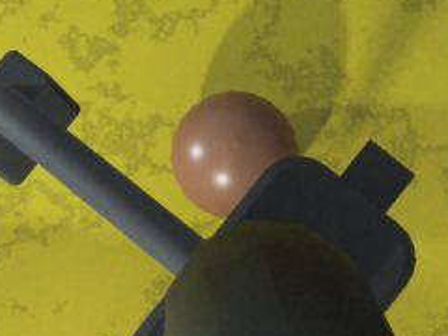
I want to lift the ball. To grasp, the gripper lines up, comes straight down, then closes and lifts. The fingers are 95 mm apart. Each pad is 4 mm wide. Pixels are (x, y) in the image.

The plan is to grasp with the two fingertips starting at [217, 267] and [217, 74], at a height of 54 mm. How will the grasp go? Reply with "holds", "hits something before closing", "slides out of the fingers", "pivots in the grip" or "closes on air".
slides out of the fingers
